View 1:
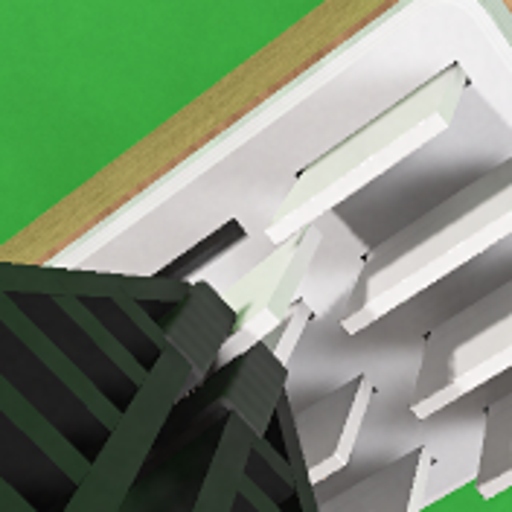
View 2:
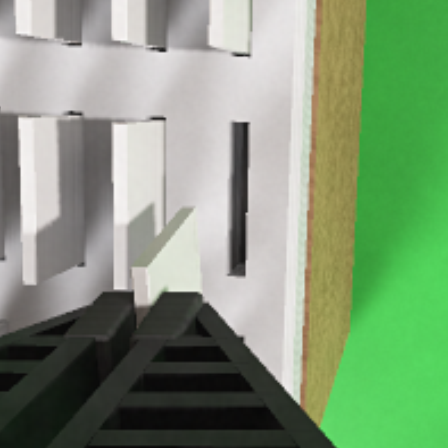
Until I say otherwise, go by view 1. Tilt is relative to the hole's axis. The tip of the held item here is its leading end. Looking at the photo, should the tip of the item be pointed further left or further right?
It should be pointed further right.
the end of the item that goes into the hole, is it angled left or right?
left
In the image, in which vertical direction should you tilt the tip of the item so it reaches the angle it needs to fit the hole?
Up
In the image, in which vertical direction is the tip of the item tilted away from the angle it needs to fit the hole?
Down
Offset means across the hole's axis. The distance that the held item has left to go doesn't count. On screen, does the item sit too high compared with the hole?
Yes
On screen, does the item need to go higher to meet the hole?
No
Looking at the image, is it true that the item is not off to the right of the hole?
No
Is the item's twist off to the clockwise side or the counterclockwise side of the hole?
counterclockwise
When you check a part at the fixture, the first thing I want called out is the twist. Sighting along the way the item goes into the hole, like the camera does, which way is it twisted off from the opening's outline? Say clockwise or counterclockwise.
counterclockwise
